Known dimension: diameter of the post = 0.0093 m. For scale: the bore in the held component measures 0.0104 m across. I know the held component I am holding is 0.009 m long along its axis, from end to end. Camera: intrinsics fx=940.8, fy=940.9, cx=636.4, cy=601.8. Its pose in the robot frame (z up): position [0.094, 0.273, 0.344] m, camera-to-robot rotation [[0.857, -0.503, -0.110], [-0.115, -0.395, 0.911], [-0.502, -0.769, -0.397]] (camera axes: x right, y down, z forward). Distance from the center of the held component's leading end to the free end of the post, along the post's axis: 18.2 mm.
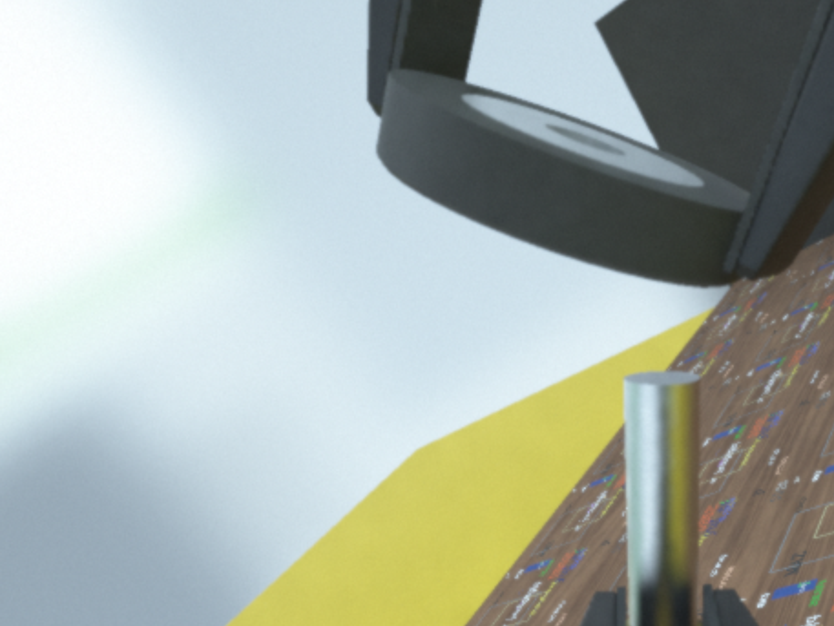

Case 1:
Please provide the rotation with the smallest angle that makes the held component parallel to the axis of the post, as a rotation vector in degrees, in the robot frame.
[-8, -19, 5]
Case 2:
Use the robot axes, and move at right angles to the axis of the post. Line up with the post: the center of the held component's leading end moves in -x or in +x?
+x
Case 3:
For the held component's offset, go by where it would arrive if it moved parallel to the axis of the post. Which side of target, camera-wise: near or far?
Far.
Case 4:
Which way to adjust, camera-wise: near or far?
Near.
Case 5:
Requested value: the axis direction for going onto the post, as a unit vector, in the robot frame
[-0.49, 0.00, -0.87]
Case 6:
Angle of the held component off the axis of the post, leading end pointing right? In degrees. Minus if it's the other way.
-19
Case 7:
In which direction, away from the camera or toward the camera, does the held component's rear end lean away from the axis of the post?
Toward
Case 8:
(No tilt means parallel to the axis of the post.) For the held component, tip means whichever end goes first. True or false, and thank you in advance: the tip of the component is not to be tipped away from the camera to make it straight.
True
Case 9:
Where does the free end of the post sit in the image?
(661, 377)
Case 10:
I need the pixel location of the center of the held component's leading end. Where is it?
(565, 215)
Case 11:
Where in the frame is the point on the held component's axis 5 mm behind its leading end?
(576, 174)
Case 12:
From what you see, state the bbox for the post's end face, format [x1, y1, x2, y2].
[624, 371, 700, 384]
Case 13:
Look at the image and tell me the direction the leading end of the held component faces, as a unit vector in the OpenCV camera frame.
[-0.32, 0.81, 0.49]
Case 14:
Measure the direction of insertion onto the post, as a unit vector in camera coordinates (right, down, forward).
[0.02, 0.92, 0.40]
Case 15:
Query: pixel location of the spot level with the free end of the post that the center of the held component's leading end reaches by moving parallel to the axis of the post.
(571, 363)
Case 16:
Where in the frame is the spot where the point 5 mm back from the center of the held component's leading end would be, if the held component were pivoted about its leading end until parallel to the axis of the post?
(563, 172)
